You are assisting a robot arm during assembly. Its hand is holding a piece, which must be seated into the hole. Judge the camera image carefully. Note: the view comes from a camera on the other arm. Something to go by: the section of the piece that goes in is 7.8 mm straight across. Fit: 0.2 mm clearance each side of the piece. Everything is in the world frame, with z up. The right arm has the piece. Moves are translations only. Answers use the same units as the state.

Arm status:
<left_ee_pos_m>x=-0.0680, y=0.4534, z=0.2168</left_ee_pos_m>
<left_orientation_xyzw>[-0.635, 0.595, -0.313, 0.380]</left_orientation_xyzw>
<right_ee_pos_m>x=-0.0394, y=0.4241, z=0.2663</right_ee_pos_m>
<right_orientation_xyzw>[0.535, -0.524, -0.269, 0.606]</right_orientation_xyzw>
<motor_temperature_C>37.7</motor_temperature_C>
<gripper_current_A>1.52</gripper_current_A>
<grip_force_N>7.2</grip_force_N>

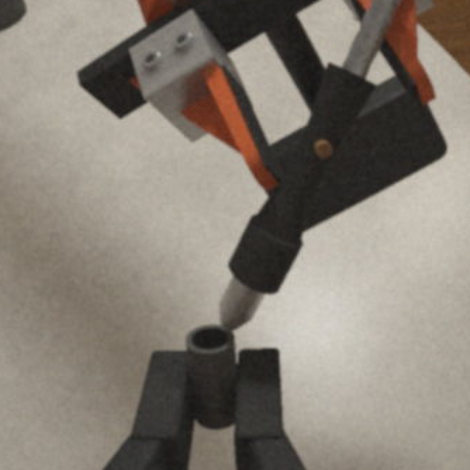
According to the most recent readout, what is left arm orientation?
[-0.635, 0.595, -0.313, 0.380]
